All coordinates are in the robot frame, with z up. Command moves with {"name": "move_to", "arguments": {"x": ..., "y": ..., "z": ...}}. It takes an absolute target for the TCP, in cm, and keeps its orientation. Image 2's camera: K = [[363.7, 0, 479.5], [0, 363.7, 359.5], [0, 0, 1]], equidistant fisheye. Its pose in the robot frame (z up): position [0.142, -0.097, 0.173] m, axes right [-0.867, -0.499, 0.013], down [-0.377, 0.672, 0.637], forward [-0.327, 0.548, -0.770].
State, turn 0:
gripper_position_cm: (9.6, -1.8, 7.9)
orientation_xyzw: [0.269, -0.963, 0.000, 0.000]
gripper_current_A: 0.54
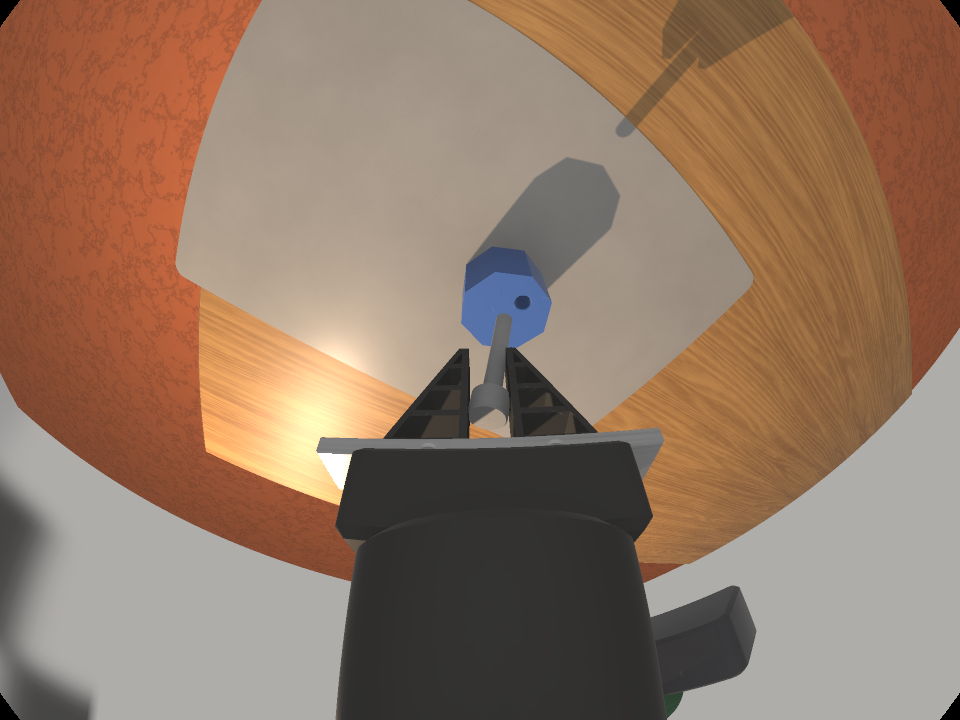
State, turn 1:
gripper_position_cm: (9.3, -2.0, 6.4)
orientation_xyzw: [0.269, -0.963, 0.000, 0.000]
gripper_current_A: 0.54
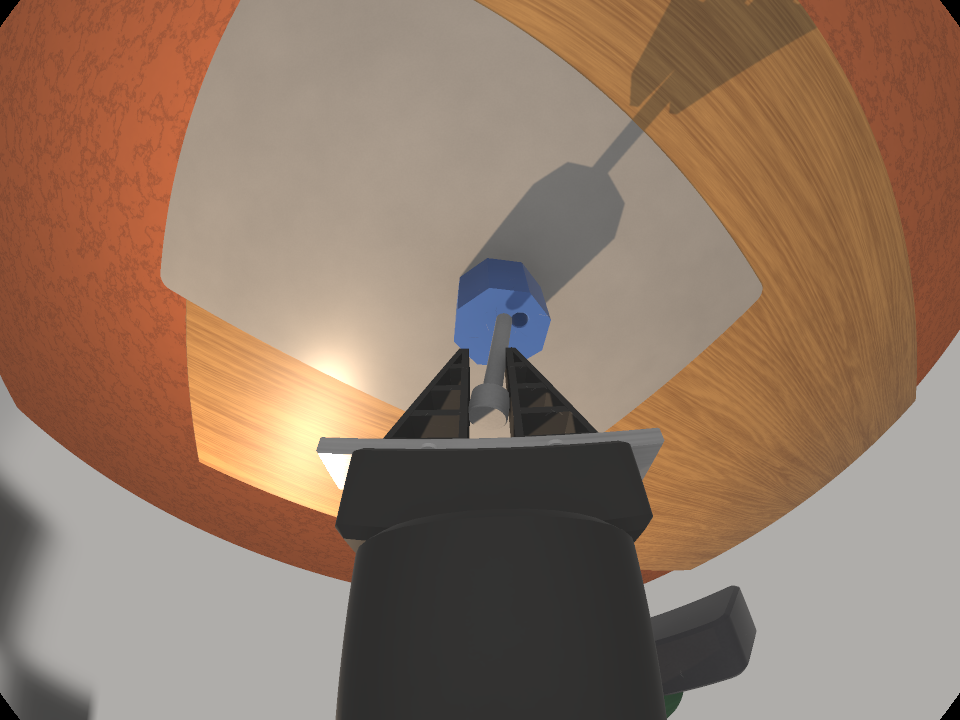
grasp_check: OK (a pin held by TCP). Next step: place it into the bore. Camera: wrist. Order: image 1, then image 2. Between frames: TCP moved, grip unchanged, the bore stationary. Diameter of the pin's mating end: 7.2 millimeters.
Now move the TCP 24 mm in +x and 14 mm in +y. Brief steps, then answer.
Now at (9.3, -2.0, 6.4)
Move by (2.4, 1.4, 0.0)
x: 9.3 + 2.4 = 11.7
y: -2.0 + 1.4 = -0.6
z: 6.4 + 0.0 = 6.4
=> {"name": "move_to", "arguments": {"x": 11.7, "y": -0.6, "z": 6.4}}
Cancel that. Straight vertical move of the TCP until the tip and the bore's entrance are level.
{"name": "move_to", "arguments": {"x": 9.3, "y": -2.0, "z": 6.0}}
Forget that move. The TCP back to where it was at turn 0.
{"name": "move_to", "arguments": {"x": 9.6, "y": -1.8, "z": 7.9}}
